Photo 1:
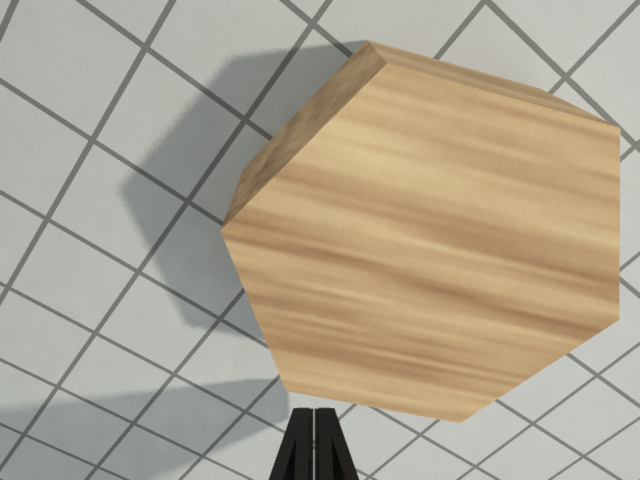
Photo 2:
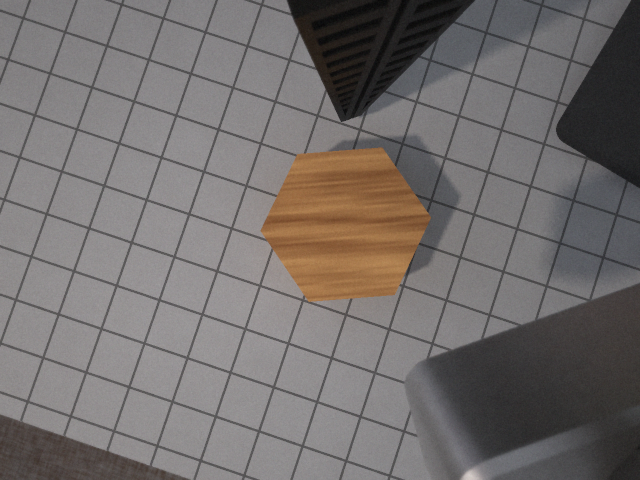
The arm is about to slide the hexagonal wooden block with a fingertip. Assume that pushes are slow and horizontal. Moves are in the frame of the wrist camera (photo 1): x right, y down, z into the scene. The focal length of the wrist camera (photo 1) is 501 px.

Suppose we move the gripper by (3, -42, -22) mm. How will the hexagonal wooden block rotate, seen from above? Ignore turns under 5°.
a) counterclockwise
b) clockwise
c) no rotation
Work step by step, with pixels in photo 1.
The push goes from (313, 429) to (327, 276).
In photo 1, it goes mostly up.
The center of mass is at (414, 237).
The push's line passes left of the center of mass.
Pushing up, left of the center of mass, turns it clockwise.
Answer: b

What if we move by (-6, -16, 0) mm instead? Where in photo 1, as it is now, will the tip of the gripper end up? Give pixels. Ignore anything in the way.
(292, 370)

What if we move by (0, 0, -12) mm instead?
(313, 447)

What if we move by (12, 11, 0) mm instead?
(360, 470)

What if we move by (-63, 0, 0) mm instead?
(78, 429)
